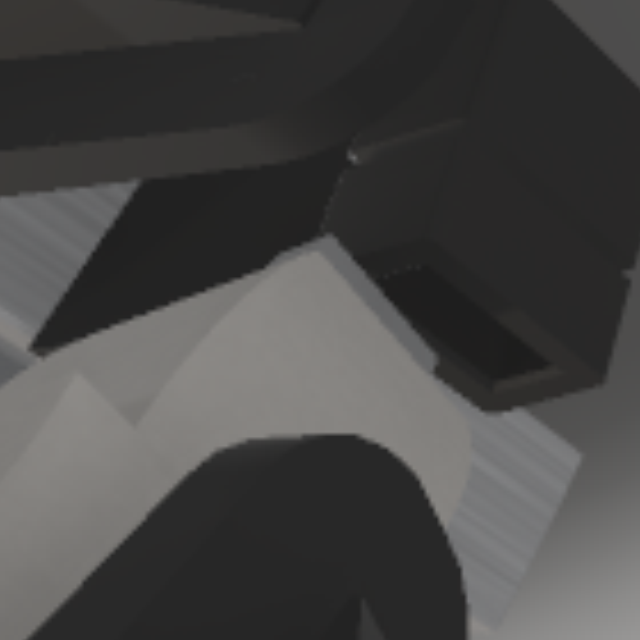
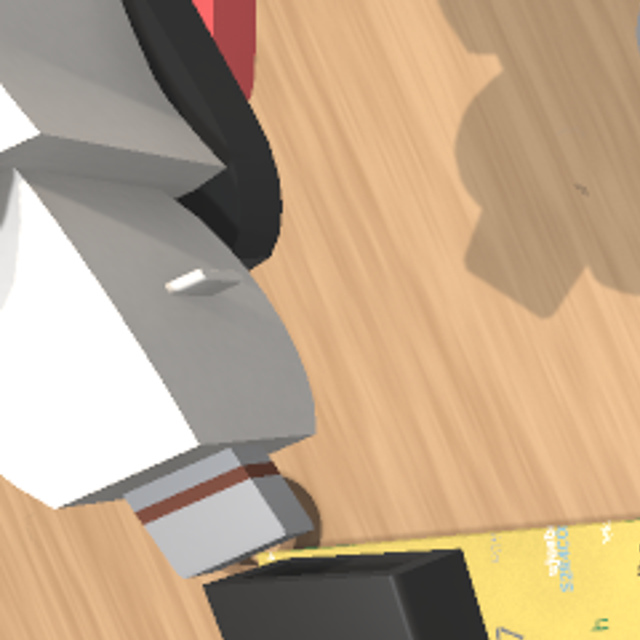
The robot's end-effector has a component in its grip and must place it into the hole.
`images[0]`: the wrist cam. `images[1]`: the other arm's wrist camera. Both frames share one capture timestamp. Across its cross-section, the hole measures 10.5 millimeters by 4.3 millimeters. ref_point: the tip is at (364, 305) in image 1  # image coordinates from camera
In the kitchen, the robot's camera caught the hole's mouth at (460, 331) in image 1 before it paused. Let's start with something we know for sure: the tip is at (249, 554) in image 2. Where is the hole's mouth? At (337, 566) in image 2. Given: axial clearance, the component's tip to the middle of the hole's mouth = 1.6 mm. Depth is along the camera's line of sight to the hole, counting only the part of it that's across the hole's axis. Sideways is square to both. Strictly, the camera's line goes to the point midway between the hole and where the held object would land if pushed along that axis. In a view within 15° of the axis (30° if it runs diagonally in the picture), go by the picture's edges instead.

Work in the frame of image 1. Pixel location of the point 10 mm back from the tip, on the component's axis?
(278, 402)
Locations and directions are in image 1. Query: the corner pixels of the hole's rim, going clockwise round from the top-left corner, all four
(361, 288), (424, 269), (552, 371), (493, 387)
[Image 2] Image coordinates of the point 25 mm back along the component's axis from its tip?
(36, 236)
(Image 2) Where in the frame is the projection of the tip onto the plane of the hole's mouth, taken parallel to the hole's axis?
(257, 574)
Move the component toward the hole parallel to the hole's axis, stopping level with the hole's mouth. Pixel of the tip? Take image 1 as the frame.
(371, 284)
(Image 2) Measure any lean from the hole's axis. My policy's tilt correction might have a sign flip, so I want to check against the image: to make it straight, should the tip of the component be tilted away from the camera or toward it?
The tip should be tilted away from the camera.
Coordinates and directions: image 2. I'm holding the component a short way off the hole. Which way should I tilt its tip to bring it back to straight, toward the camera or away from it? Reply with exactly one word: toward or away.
away
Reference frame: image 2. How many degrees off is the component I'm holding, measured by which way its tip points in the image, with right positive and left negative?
12.5°
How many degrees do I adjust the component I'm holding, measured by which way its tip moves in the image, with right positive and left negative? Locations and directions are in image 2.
-12.5°
